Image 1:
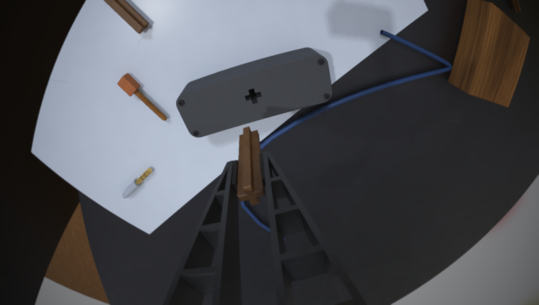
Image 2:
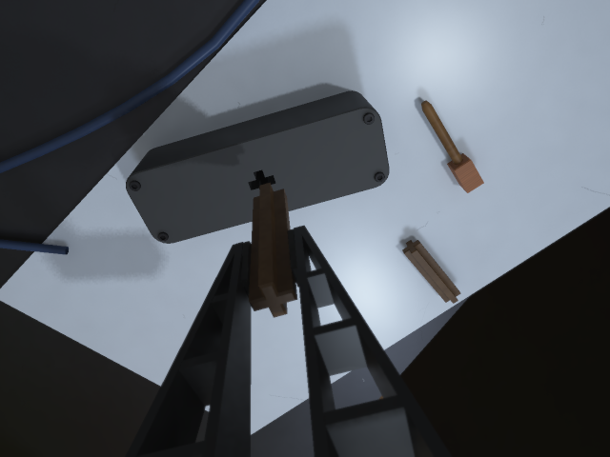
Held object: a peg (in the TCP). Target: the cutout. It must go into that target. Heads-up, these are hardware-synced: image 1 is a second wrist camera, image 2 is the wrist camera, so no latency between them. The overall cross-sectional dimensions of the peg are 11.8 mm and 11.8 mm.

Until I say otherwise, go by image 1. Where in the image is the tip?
(249, 134)
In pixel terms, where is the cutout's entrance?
(253, 96)
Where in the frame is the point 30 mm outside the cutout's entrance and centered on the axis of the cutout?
(255, 113)
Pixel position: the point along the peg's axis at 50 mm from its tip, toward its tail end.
(251, 187)
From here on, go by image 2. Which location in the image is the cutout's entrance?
(262, 182)
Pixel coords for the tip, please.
(270, 196)
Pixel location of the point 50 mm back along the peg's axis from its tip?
(272, 286)
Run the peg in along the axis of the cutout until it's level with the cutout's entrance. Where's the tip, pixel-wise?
(270, 160)
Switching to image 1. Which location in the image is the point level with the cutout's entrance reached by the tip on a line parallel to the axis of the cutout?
(248, 109)
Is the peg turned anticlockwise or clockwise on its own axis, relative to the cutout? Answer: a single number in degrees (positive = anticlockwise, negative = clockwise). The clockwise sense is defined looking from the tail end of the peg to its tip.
1
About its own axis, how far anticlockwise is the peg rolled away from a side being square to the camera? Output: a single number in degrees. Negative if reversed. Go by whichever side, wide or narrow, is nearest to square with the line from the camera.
17
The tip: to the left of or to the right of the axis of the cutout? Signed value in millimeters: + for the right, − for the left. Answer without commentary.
-4.7
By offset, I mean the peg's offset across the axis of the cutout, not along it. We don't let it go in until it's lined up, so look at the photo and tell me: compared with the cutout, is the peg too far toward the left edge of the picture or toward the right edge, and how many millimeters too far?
Toward the left edge, 4.7 mm
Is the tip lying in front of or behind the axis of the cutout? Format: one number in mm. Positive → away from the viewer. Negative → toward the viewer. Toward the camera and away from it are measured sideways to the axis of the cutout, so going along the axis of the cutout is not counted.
10.8
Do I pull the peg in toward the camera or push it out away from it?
Pull it in toward the camera, 10.8 mm.
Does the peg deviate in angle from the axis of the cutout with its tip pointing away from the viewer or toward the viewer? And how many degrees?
Away, 2 degrees
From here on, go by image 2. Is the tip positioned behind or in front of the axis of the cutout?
In front
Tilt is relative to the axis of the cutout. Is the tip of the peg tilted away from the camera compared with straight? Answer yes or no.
no
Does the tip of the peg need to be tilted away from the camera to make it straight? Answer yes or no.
yes
